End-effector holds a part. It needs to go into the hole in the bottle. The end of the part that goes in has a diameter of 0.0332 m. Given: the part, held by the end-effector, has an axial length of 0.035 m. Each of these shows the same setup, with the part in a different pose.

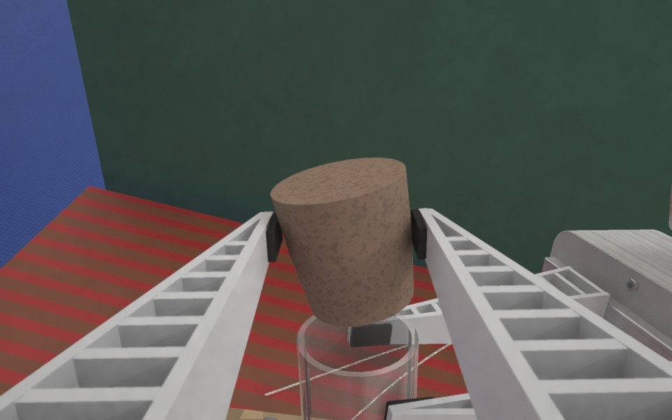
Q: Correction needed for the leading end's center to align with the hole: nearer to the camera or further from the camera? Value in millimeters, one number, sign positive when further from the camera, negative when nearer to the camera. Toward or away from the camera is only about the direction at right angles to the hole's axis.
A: 11
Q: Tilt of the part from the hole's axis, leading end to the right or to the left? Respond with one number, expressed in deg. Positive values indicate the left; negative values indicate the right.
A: -10
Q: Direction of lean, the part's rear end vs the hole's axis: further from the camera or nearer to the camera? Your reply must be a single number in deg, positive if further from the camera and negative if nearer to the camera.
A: 1

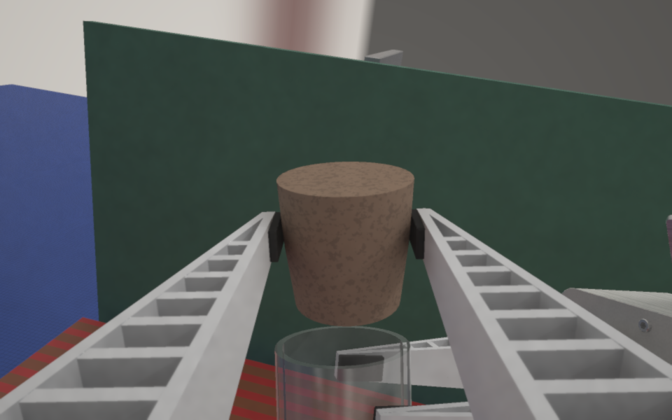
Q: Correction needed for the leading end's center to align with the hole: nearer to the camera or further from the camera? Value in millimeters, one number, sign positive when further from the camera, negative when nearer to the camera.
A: 2
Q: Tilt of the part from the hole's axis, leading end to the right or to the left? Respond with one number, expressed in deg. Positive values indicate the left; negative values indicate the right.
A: 0
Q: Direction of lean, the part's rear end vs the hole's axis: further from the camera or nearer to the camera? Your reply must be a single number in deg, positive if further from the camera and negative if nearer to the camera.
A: -16

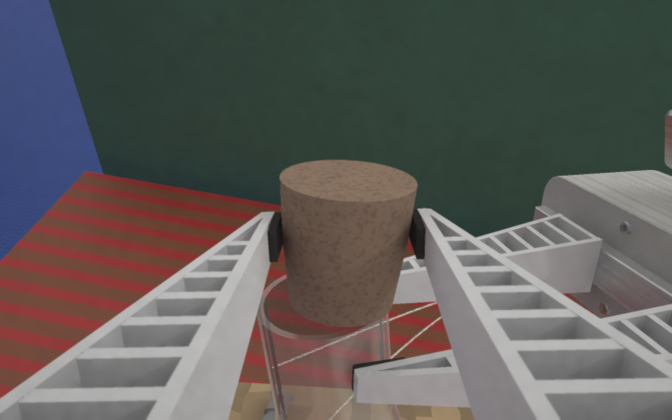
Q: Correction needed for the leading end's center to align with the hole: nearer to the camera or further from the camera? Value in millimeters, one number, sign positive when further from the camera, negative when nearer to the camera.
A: 5
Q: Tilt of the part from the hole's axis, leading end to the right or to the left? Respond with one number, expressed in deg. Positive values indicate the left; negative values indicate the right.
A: 9
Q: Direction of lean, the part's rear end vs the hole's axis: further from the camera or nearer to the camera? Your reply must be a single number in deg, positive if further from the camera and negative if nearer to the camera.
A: 3

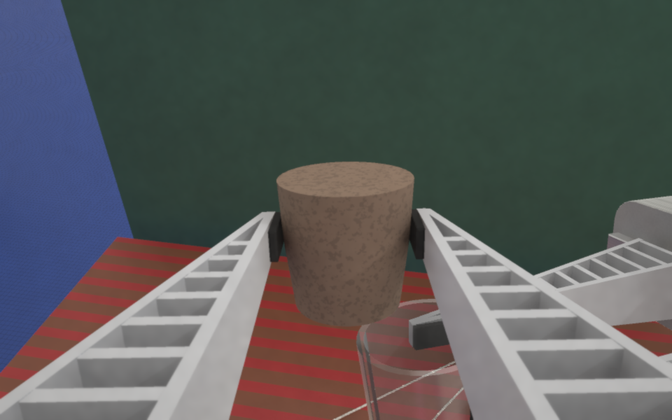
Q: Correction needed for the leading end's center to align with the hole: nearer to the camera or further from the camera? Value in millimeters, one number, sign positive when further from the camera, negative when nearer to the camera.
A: -3
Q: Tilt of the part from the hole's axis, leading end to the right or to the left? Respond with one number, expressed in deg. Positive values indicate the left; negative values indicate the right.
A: 8
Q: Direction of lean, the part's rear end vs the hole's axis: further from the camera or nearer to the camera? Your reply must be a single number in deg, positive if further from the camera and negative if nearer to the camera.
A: 0

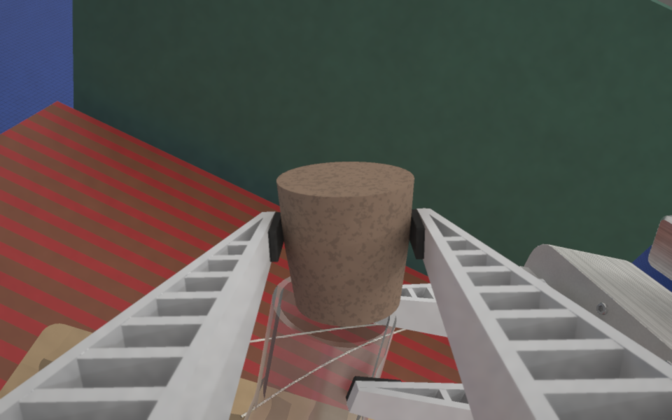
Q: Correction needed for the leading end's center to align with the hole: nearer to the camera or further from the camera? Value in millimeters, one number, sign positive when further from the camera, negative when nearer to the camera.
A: 9
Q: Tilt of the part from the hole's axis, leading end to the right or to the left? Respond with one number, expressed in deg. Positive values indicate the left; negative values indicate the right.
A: -13
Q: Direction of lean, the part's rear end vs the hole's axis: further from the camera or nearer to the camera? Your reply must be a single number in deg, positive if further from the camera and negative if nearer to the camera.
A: 4
